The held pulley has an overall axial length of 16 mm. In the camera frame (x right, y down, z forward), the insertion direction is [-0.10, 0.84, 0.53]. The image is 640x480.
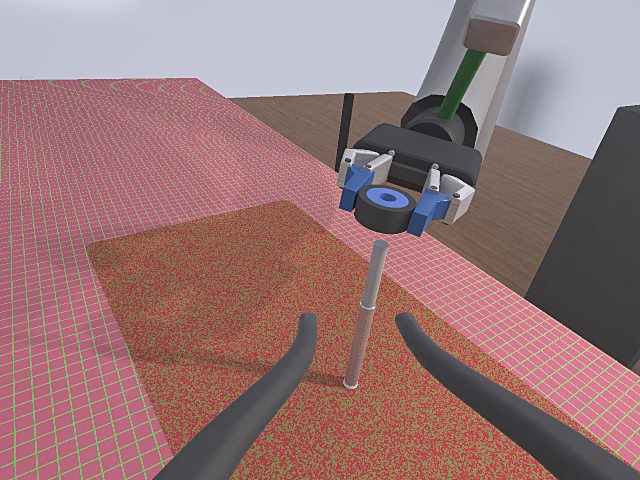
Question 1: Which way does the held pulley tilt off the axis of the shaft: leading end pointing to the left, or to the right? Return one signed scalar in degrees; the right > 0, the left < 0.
-3
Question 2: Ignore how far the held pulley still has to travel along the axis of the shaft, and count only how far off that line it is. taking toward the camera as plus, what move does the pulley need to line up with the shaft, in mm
+2.8 mm
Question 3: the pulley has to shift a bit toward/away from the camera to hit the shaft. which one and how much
toward, 2.8 mm
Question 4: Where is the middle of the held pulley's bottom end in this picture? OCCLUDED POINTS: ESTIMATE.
[381, 219]
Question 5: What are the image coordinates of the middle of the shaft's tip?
[381, 243]
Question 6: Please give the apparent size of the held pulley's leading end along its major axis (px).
57 px
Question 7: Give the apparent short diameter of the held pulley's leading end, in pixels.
26 px
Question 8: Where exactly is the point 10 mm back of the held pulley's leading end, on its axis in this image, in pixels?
[385, 206]
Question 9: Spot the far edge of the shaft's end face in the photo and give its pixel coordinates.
[382, 239]
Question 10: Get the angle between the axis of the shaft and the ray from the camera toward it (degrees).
59°
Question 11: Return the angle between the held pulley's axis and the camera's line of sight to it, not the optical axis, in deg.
62°
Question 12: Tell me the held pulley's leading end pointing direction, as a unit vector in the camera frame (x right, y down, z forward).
[-0.15, 0.83, 0.53]
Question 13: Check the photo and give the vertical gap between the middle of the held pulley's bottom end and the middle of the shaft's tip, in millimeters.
16.0 mm
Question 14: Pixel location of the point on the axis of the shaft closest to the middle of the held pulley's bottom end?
[386, 222]
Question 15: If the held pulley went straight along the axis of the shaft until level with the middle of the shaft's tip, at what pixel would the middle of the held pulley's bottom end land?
[377, 240]
